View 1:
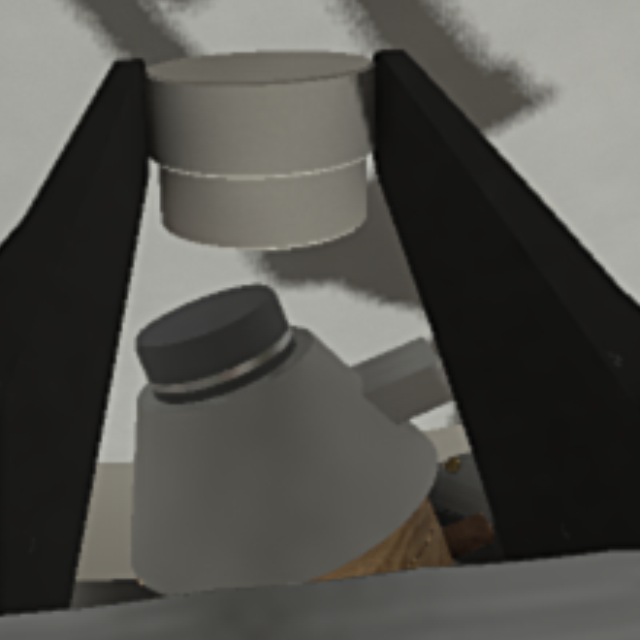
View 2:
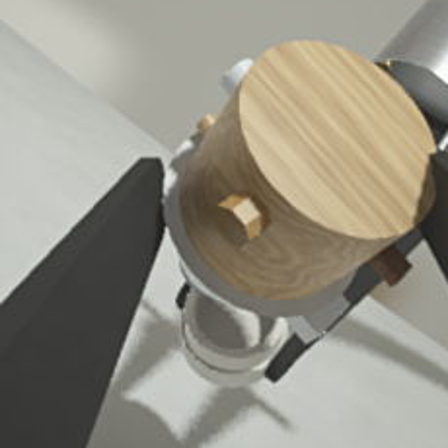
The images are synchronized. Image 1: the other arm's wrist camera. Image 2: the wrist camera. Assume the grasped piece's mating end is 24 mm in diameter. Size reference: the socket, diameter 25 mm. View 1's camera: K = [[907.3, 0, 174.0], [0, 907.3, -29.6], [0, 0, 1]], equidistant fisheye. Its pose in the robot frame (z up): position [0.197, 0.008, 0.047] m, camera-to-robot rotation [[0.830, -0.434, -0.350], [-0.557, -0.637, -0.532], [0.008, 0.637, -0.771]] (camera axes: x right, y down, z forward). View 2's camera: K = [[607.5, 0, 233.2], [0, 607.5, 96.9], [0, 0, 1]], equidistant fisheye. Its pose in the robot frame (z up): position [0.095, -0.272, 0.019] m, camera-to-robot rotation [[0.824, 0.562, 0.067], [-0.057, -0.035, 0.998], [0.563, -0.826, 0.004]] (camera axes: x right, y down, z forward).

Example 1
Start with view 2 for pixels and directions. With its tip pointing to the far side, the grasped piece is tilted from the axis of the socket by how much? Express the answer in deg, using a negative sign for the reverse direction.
6.0

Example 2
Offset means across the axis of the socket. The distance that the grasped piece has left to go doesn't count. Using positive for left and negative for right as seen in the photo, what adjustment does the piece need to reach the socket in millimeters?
-7 mm

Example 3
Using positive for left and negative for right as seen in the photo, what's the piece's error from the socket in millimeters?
+7 mm

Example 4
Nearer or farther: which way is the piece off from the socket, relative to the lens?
Farther

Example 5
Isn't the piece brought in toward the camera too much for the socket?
No
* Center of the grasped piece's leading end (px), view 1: (202, 314)
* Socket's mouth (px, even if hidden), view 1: (264, 217)
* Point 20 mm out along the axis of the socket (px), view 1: (267, 333)
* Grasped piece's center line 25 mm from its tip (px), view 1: (257, 446)
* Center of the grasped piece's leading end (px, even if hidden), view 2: (216, 264)
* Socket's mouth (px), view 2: (236, 310)
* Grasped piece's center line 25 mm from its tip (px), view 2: (250, 230)
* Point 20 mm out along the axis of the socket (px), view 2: (240, 280)
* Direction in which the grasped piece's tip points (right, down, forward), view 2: [-0.37, 0.57, 0.73]
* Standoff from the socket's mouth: 15 mm
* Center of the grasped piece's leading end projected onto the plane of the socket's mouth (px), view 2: (215, 288)
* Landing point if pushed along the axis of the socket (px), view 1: (198, 223)
